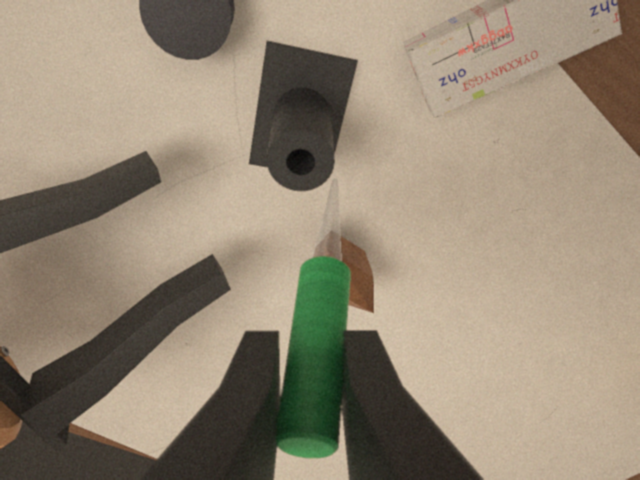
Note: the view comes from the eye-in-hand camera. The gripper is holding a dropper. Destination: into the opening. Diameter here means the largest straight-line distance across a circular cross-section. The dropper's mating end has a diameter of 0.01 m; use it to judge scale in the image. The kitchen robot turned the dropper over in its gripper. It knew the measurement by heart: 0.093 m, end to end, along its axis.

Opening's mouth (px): (300, 162)
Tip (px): (335, 180)
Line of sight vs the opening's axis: 26°
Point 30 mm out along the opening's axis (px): (299, 206)
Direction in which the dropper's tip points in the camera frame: [0.09, -0.75, 0.66]
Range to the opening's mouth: 18.3 cm
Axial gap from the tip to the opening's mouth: 4.8 mm
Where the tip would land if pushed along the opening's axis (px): (334, 174)
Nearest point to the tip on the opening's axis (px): (300, 168)

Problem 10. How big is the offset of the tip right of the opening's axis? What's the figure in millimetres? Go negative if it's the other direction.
12.0

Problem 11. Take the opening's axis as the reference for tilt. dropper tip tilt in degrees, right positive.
7

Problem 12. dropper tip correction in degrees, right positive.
-7

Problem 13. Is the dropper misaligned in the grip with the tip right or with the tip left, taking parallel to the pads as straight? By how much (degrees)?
Right, 6°

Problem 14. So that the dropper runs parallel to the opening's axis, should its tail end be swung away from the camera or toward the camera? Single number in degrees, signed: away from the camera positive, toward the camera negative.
-14

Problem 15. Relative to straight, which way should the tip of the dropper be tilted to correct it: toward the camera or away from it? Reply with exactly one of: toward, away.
away

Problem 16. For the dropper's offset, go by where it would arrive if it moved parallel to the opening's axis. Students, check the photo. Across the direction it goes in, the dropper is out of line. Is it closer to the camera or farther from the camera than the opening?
Farther
